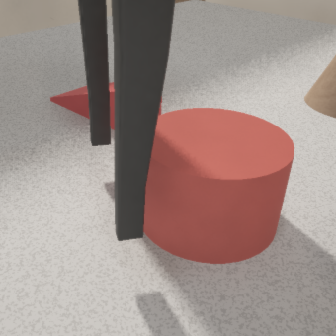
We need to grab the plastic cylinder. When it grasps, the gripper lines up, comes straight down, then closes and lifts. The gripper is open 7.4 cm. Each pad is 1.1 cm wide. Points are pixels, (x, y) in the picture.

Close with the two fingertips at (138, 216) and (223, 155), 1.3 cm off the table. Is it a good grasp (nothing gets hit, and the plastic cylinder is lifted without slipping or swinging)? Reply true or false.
true
